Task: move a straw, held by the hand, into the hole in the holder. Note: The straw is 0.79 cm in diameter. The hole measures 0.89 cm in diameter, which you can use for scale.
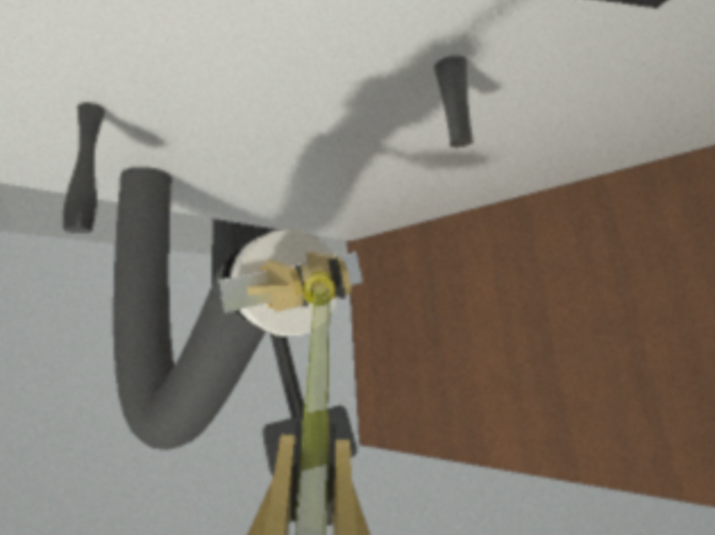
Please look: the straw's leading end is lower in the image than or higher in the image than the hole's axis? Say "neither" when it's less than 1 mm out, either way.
neither
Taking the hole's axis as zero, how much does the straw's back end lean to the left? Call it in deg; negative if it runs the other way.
0.8
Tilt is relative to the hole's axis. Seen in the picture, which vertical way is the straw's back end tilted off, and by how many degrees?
Down, 24.1°
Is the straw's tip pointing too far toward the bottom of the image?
No
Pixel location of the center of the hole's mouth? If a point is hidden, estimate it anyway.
(318, 290)
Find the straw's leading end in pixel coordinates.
(321, 292)
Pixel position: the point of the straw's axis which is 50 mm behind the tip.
(318, 356)
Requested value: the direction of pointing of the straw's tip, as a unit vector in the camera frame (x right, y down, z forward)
[0.09, -0.31, 0.95]
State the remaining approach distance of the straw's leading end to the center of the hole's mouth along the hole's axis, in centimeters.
Unclear from nearly end-on: roughly 0.00 to 2.30 cm. A side view would settle it.
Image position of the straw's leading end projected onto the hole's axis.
(318, 292)
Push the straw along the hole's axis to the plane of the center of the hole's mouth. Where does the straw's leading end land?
(322, 290)
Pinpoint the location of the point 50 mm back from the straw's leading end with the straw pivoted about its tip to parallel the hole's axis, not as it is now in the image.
(320, 304)
